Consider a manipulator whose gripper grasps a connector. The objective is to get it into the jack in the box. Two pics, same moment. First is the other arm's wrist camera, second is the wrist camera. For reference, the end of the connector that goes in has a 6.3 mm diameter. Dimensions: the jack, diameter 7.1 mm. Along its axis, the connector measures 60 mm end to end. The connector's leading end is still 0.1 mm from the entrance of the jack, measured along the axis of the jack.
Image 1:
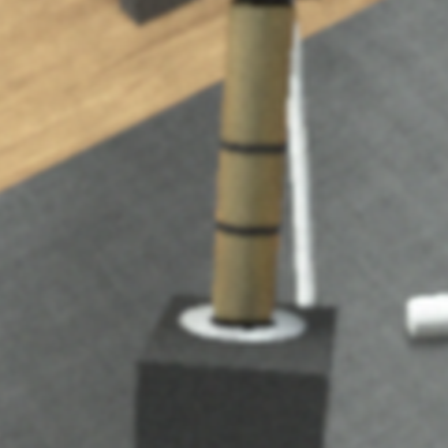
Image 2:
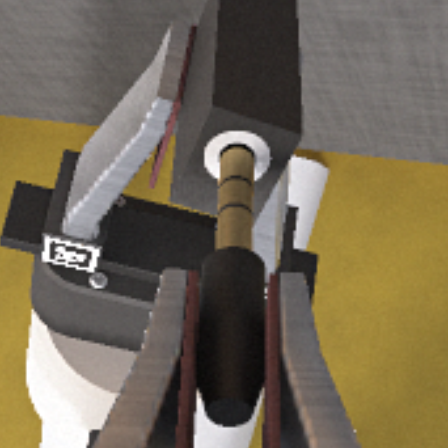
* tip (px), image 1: [242, 320]
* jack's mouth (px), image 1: [242, 322]
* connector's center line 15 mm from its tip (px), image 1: [252, 166]
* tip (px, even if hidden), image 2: [237, 158]
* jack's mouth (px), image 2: [237, 157]
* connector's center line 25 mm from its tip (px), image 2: [234, 249]
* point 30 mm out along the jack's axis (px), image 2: [233, 269]
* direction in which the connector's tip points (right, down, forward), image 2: [0.05, -0.74, 0.67]
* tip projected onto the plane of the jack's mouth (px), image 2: [237, 157]
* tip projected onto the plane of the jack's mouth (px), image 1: [242, 322]
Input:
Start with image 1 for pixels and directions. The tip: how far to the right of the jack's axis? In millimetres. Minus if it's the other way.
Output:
0.0
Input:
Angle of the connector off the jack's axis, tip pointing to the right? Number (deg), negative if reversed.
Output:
0.0
